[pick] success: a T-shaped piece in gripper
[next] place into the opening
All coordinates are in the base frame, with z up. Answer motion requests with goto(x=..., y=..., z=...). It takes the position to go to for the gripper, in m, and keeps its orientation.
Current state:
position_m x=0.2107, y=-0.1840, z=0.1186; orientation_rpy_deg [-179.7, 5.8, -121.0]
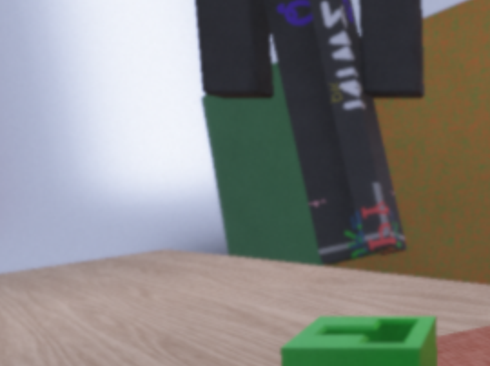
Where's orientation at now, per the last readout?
[-179.7, 5.8, -121.0]
